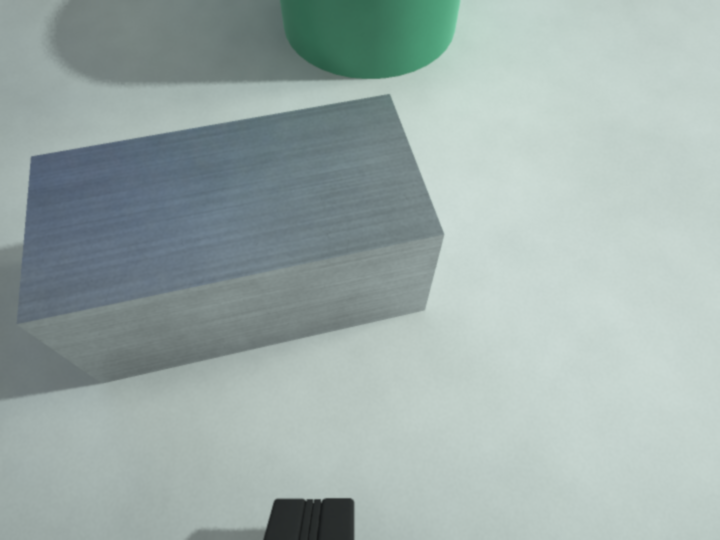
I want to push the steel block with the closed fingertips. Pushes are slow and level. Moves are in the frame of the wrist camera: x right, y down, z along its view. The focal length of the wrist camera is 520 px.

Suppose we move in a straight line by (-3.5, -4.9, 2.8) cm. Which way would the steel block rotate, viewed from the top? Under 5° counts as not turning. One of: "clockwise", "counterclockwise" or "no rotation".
clockwise

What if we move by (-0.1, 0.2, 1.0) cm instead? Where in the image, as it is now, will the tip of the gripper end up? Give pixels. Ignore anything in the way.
(315, 511)

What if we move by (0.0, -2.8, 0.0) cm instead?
(314, 398)

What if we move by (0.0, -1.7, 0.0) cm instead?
(314, 448)

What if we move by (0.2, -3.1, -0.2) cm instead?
(324, 385)

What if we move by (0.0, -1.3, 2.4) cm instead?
(322, 433)
